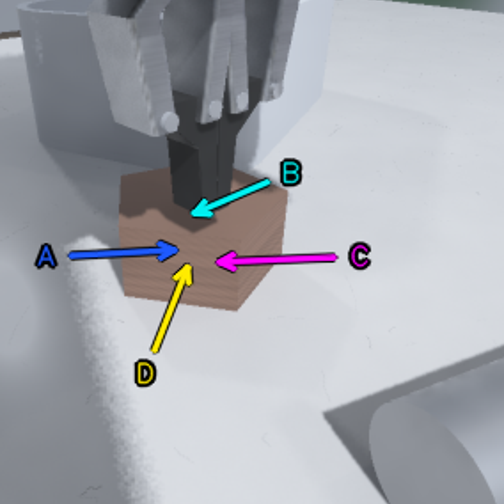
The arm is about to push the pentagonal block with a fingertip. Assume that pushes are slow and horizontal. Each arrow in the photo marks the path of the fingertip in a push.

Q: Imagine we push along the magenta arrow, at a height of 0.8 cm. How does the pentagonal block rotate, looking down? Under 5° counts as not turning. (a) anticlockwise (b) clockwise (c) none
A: b
